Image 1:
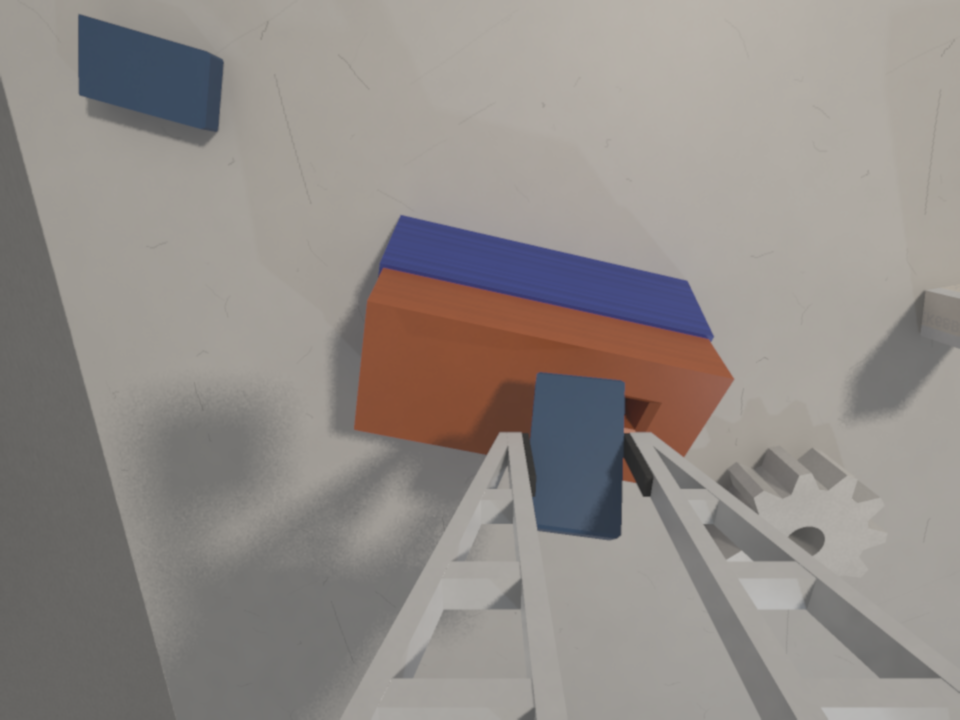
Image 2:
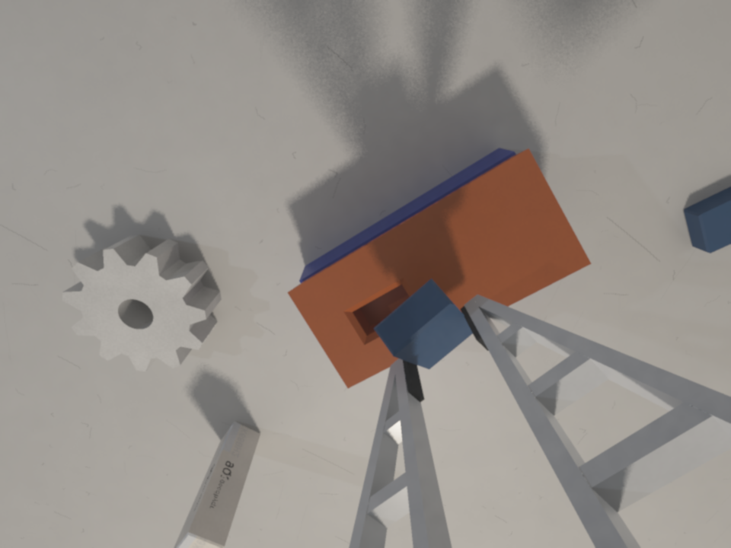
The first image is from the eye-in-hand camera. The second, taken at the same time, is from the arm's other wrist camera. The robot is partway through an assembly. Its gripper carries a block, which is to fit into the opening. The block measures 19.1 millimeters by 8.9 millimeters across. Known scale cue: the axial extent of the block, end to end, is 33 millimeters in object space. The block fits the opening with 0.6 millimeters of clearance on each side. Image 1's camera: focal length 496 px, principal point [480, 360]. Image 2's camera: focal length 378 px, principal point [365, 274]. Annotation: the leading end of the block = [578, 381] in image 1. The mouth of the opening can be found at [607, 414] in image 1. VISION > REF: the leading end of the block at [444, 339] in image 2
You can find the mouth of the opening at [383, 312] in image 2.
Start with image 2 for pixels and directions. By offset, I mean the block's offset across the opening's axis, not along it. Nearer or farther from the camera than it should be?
farther
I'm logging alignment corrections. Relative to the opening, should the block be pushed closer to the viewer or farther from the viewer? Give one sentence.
It should be pushed closer to the viewer.
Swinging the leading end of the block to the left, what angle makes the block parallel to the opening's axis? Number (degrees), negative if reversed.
18
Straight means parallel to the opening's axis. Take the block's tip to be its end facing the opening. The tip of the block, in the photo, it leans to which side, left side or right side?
right
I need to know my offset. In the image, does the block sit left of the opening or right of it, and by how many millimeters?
Right of it, 20 mm
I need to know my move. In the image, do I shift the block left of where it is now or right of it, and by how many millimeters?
Left of it, 20 mm
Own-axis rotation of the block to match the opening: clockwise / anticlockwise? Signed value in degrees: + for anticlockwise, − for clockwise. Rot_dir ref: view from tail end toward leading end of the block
-13
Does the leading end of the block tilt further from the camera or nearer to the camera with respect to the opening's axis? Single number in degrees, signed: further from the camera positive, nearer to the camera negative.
29
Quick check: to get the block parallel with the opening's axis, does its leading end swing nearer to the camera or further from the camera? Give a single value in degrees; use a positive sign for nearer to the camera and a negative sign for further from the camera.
29
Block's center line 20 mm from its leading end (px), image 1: [572, 469]
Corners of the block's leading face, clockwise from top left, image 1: [540, 371], [620, 380], [614, 391], [538, 383]
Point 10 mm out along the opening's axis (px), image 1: [614, 440]
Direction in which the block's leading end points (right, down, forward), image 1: [0.13, -0.92, 0.37]
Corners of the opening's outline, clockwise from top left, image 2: [351, 313], [401, 285], [416, 310], [366, 337]
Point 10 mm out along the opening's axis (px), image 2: [380, 320]
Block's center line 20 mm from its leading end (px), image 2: [426, 326]
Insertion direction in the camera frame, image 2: [0.13, -0.18, 0.98]
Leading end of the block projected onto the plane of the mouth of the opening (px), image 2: [442, 329]
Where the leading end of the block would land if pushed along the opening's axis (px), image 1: [573, 357]
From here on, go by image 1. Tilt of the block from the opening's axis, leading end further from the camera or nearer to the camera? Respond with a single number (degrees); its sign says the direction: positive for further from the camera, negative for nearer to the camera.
-31
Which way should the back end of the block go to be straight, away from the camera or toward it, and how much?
Toward the camera, 31 degrees.
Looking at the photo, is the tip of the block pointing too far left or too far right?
It's pointing too far right.
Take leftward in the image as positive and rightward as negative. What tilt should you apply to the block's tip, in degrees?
15°
